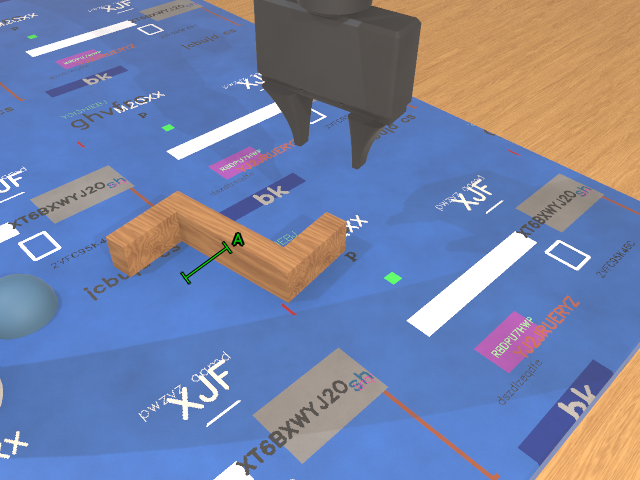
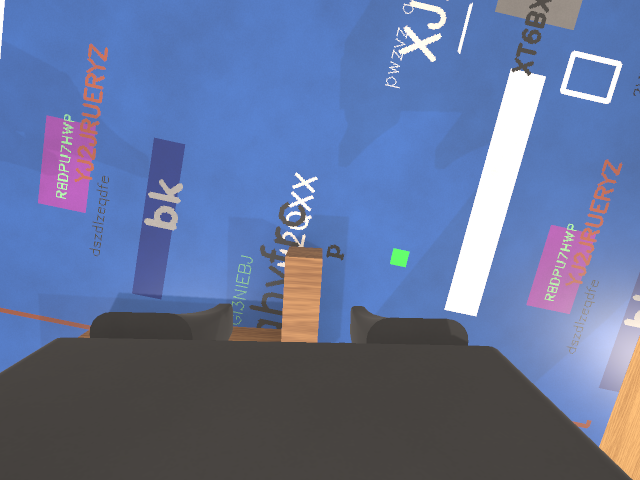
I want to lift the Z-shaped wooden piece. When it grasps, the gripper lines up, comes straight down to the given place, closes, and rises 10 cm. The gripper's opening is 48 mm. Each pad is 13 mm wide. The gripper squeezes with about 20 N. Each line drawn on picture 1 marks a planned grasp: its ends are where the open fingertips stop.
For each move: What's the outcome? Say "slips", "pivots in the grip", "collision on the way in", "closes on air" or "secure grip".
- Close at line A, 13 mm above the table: collision on the way in
